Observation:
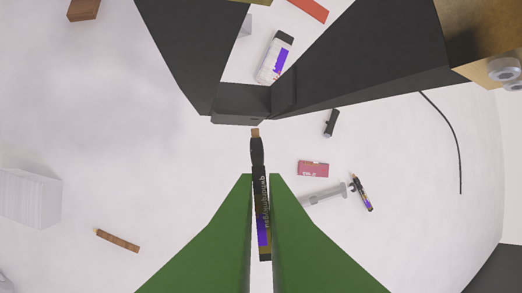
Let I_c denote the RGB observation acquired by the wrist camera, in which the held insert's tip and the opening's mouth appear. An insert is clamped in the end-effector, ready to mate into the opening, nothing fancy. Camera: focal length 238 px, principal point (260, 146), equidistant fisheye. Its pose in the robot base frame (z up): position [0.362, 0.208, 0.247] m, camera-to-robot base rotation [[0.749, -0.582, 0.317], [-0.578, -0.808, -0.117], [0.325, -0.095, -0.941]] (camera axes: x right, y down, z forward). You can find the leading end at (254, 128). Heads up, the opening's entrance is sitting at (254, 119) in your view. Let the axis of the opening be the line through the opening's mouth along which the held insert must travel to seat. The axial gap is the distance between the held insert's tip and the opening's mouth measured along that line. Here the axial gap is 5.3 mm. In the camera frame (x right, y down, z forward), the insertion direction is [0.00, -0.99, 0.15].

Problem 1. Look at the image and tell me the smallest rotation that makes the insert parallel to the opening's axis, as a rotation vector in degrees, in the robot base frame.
[7, -6, -2]
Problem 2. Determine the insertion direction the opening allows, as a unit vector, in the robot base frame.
[0.62, 0.78, -0.05]
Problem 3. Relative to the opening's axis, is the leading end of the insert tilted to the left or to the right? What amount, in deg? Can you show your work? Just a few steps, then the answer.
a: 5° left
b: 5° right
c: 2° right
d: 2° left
Leading end at (254, 128)
50 mm back along its center line: (264, 232)
If it were straight, that would be at (255, 230)
The difference has a component of 8.6 px to the right
At about 2.15 px/mm, that's 8.6 / 2.15 = 4.0 mm
Its rear end leans asin(4.0 / 50) = 5° that way, so its leading end points to the left
Final answer: a
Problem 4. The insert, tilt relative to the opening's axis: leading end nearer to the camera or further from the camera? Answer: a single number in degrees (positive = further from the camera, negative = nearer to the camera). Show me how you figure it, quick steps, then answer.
If it were straight, the insert would be seen about 77° from end-on
It's seen about 68° from end-on
Its rear end leans 77 - 68 = 9° nearer to the camera, so its leading end points further from the camera
Final answer: 9
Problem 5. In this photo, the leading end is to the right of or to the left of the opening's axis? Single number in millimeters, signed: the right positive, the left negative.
0.2
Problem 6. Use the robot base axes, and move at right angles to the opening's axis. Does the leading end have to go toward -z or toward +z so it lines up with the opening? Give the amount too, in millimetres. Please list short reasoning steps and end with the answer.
Move to the right ≈ -0.2 mm, along [0.76, -0.58, 0.30]
Move further from the camera ≈ 1.7 mm, along [0.20, -0.22, -0.95]
z: -0.2 × 0.3 + 1.7 × -0.95 = -1.7 mm
Final answer: 1.7 mm -z
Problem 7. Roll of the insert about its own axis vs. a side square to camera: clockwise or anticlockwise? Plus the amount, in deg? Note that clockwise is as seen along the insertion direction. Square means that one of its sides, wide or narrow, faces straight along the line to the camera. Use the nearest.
Can't tell exactly from this view: somewhere between 29° clockwise and 27° anticlockwise. I'd look again from closer, or from another side.
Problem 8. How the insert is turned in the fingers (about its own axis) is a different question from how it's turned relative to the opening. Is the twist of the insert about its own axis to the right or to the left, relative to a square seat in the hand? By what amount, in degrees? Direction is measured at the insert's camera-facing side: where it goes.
Hard to tell from this view: probably between 34° left and 21° right. A closer look or another angle would help.
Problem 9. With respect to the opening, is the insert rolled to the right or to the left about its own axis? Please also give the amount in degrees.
Unclear from this view: somewhere between 65° left and 9° left. I'd look again from closer, or from another side.
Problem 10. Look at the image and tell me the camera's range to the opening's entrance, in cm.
12.0 cm
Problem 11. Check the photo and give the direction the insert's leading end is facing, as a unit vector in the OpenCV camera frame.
[-0.09, -0.95, 0.30]
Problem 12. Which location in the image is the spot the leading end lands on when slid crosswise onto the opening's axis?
(254, 129)
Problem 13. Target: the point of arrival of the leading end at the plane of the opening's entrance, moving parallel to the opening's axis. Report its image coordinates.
(254, 118)
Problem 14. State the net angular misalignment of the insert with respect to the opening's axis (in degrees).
10
